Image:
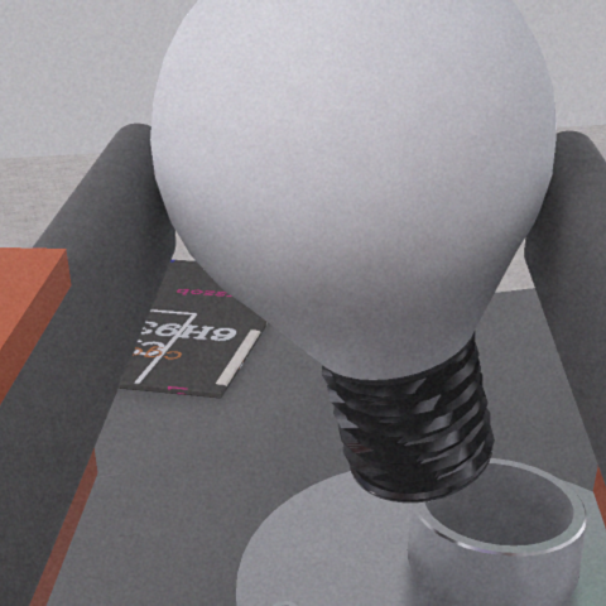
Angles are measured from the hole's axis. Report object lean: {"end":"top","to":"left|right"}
{"end":"top","to":"left"}

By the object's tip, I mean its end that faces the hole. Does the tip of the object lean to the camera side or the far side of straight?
It leans to the far side, by 12°.

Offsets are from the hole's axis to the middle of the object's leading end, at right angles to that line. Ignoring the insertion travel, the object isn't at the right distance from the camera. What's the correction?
Move it farther from the camera.

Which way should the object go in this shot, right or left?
It should go right.

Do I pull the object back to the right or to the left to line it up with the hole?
right

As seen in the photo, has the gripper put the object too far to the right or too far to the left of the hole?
It has put it too far to the left.
